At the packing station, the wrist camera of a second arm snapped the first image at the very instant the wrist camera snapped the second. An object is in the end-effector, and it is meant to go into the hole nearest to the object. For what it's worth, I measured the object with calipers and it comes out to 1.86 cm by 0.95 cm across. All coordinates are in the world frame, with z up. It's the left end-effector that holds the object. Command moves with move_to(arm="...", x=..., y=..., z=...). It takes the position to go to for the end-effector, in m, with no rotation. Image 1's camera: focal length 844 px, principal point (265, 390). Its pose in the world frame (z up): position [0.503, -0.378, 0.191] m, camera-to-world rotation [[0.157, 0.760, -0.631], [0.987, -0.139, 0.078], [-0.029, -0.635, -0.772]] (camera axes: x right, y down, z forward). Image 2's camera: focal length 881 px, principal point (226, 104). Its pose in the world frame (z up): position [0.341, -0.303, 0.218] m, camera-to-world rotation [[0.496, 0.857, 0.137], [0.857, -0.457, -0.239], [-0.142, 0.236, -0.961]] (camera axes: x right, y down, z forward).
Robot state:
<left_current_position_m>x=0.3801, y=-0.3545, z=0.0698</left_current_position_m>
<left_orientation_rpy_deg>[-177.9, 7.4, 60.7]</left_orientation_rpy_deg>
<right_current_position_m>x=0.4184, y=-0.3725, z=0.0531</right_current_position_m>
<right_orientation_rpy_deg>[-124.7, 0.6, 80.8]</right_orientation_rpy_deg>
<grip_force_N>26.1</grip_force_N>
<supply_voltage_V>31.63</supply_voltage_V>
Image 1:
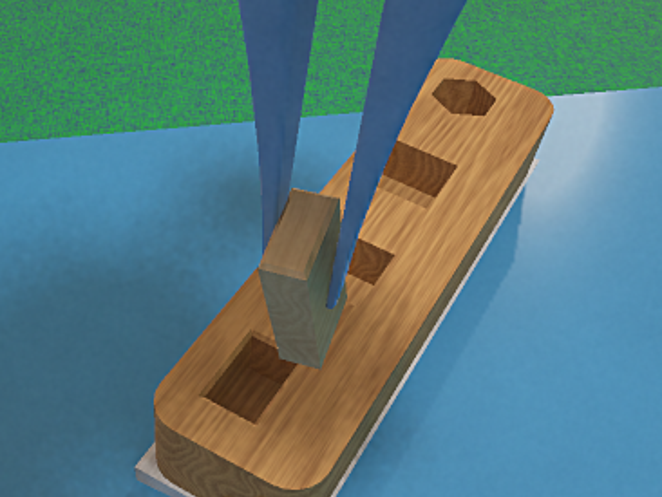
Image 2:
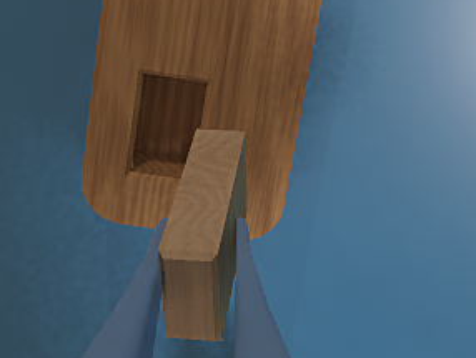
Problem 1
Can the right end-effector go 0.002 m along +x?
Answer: move_to(arm="right", x=0.4204, y=-0.3725, z=0.0531)

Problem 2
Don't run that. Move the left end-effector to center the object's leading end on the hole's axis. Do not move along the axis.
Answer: move_to(arm="left", x=0.3733, y=-0.3652, z=0.0715)
